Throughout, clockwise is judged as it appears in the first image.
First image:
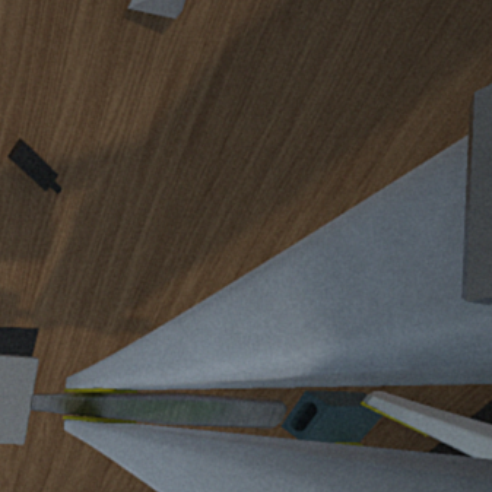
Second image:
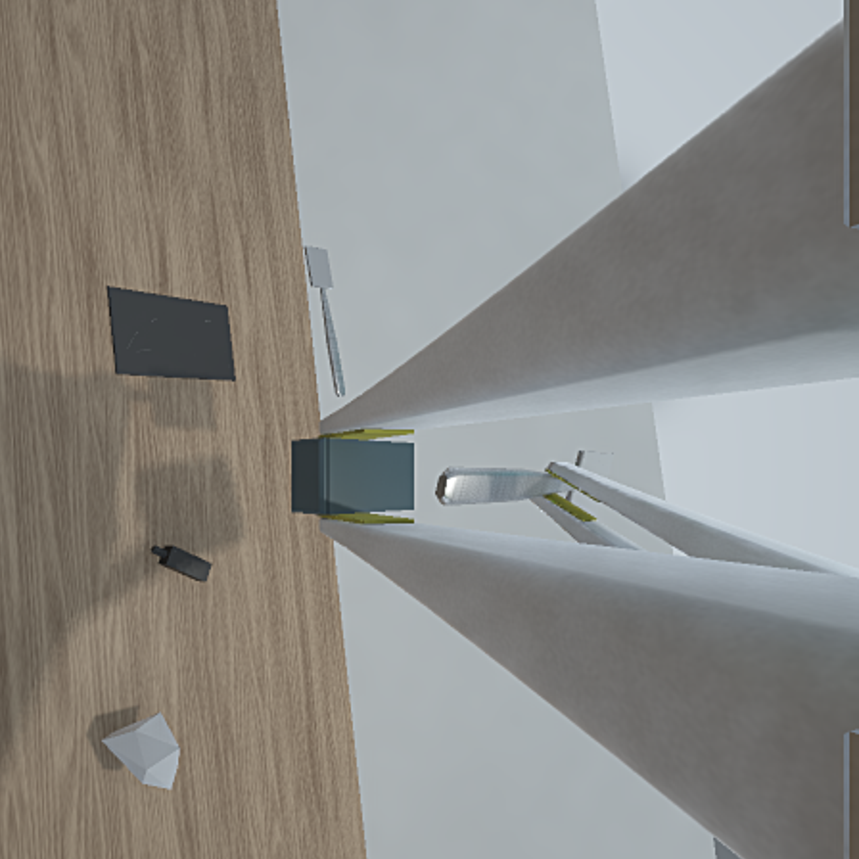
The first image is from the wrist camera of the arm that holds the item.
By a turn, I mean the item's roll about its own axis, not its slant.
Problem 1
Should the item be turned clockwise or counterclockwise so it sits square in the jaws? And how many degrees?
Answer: counterclockwise, 20 deg

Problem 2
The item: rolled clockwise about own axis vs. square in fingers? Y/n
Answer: yes
